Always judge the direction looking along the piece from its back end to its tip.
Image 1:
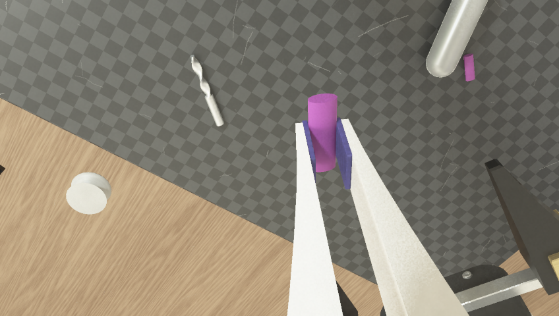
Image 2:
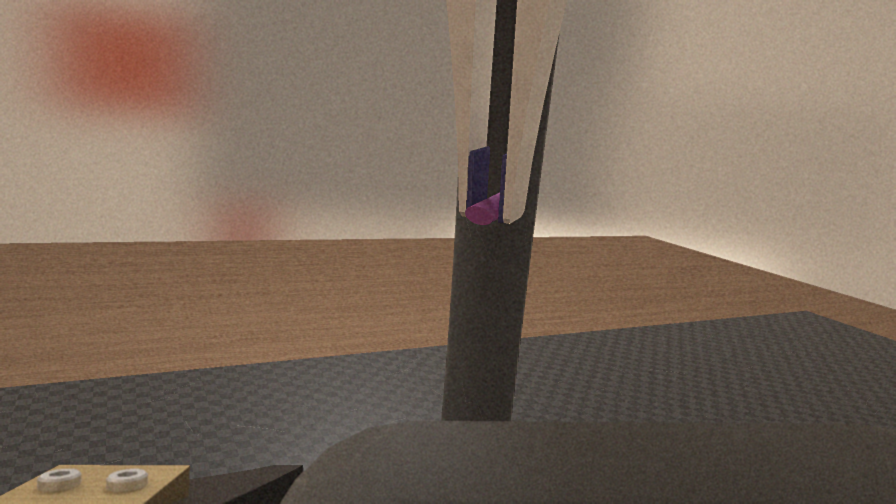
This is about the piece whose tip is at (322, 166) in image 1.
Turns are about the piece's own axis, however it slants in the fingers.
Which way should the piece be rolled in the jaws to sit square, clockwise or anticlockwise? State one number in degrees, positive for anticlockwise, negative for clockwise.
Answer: -7.2
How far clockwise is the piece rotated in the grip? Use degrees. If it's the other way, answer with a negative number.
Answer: -7.2
